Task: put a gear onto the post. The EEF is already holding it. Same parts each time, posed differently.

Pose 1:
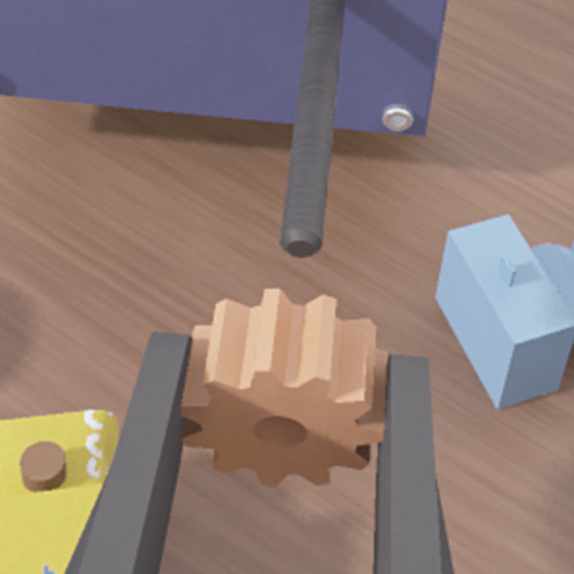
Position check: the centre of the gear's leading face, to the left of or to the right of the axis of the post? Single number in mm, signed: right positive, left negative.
0.0
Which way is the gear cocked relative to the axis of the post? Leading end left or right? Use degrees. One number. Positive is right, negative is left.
0
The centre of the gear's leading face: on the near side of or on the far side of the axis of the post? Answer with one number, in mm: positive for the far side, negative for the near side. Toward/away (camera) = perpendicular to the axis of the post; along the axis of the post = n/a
0.0

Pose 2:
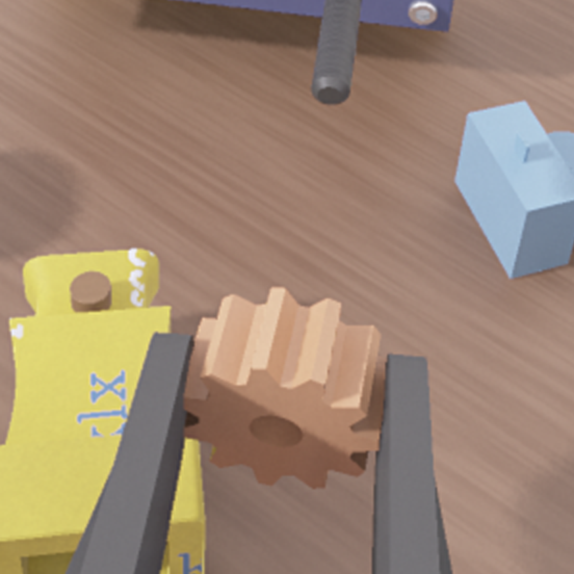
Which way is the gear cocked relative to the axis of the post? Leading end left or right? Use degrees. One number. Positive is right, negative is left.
+4
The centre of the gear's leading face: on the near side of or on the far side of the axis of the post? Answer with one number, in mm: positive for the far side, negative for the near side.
+4.3

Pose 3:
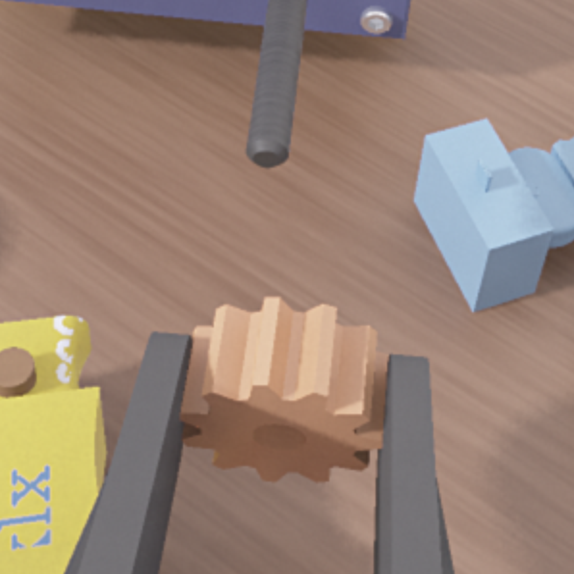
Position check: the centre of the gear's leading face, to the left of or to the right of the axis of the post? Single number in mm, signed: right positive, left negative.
+5.8
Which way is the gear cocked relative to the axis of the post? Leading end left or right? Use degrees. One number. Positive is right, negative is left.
+1
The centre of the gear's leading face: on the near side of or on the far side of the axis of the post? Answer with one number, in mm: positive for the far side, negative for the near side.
+7.9

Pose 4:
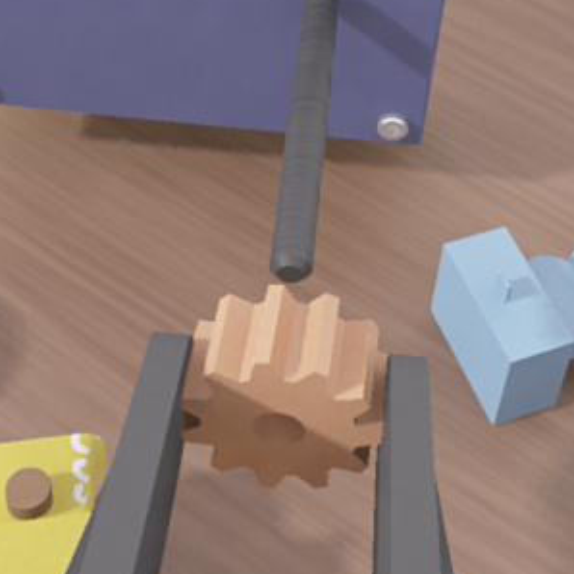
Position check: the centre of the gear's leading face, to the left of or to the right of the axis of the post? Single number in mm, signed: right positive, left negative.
+1.3
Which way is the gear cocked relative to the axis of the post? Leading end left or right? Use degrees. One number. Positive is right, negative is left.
+3
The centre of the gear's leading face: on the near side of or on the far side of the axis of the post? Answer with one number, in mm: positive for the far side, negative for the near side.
+0.5

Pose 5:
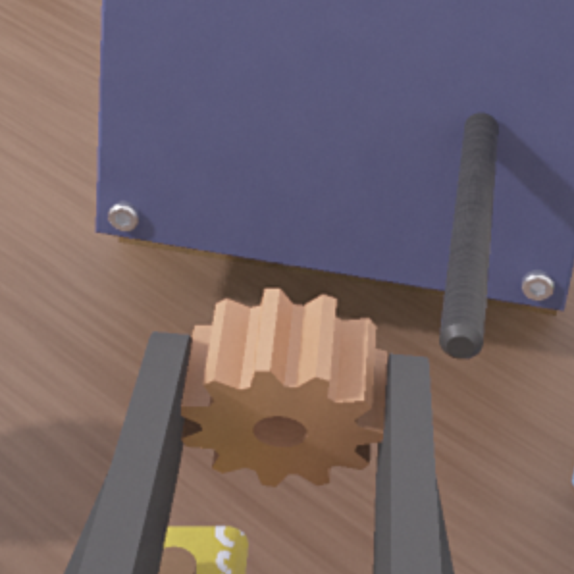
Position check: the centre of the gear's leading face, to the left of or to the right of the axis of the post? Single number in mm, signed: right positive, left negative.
-20.8
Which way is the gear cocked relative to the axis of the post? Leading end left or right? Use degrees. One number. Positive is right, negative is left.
-6
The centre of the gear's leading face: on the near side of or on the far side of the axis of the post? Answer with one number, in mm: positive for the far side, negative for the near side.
-1.2

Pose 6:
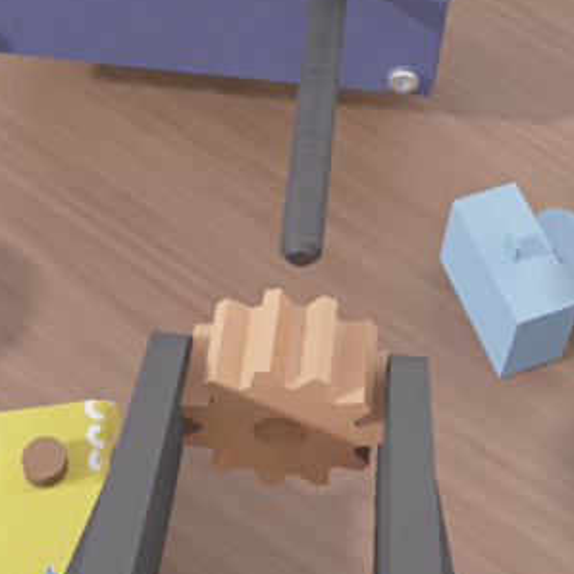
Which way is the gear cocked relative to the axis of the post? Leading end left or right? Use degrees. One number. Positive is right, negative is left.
+1
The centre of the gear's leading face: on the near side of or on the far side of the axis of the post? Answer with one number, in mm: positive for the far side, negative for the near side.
0.0
